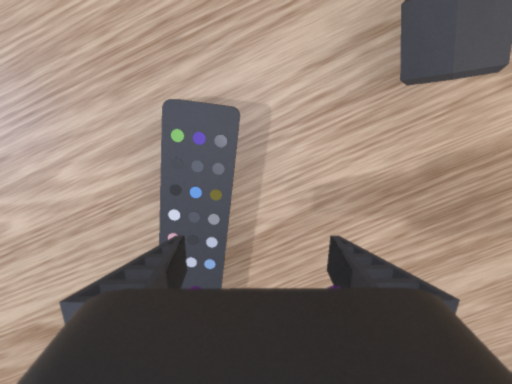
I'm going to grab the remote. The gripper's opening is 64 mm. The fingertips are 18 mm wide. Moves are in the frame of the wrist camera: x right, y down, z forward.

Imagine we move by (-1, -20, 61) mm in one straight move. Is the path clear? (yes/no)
no
